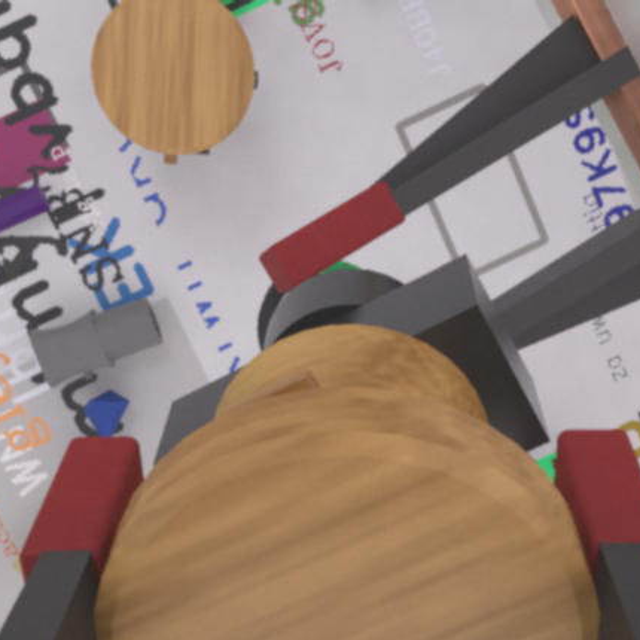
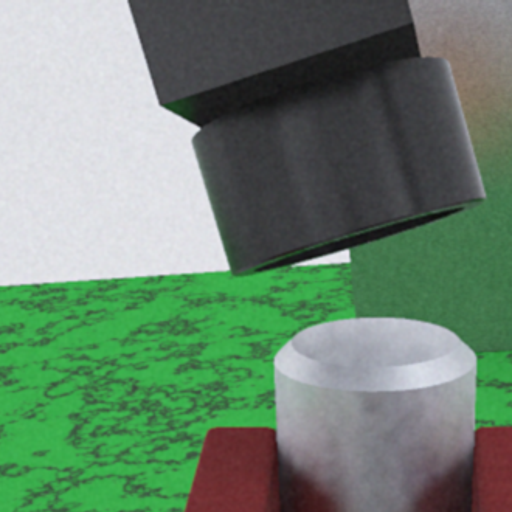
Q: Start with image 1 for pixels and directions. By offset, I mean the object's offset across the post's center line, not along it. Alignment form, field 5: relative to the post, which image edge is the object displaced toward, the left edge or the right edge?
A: Right edge
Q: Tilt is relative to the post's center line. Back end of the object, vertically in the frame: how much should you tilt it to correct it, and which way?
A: 21°, up
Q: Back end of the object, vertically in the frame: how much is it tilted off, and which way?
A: 21°, down
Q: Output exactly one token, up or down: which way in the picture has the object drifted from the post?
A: down
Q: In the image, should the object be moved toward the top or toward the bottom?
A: Top
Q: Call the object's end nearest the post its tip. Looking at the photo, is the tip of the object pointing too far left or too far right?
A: It's pointing too far right.
